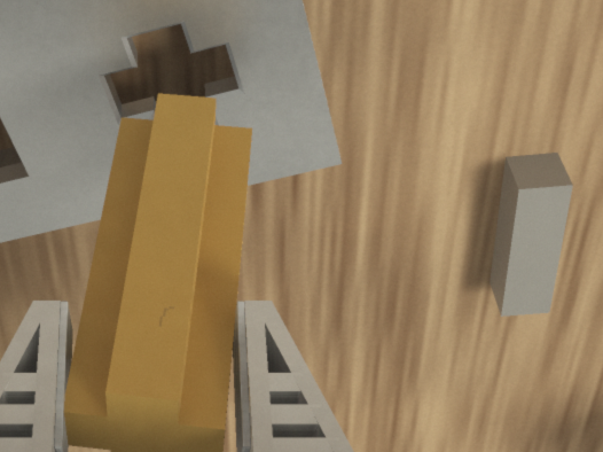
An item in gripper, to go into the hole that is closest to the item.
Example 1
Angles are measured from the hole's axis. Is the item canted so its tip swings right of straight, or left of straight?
Right

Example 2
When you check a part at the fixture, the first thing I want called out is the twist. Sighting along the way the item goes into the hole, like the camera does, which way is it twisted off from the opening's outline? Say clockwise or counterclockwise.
clockwise

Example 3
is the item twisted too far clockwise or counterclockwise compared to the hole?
clockwise

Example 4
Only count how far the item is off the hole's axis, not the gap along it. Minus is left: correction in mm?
-1.8 mm

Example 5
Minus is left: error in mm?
1.8 mm

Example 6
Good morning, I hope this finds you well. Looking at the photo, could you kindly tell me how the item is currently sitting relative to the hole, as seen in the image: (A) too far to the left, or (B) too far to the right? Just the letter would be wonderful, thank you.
B

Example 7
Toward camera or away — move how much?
2.2 mm toward the camera.

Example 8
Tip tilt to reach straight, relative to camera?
9° away from the camera.

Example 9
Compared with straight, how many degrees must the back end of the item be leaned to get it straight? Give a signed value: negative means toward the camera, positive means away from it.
-9°

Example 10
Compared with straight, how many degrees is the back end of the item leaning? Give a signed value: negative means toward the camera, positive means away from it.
+9°
